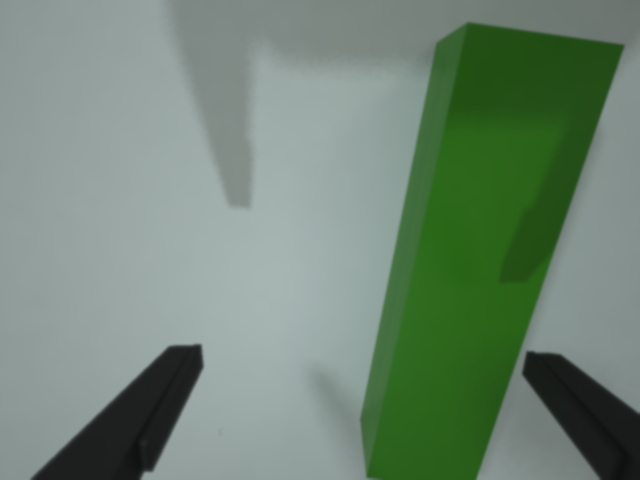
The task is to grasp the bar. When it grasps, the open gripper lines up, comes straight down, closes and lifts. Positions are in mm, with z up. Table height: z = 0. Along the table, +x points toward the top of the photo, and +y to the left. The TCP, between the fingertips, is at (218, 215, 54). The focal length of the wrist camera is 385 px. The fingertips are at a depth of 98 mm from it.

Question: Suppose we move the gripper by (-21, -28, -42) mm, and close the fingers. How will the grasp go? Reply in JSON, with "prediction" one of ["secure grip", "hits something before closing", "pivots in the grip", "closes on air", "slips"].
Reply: {"prediction": "secure grip"}

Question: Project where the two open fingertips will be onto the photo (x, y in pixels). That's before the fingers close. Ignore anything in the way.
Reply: (317, 338) and (535, 342)

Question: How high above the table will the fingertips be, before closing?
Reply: 13 mm

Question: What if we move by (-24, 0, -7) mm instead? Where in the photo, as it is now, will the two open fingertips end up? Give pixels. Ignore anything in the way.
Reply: (218, 409) and (497, 415)

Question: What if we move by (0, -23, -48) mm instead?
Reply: (303, 279) and (523, 283)

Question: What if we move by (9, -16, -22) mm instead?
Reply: (276, 286) and (546, 291)

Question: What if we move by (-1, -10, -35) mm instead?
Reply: (263, 298) and (501, 302)

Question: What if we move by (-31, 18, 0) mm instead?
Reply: (150, 449) and (439, 457)

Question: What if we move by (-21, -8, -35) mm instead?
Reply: (260, 346) and (487, 351)
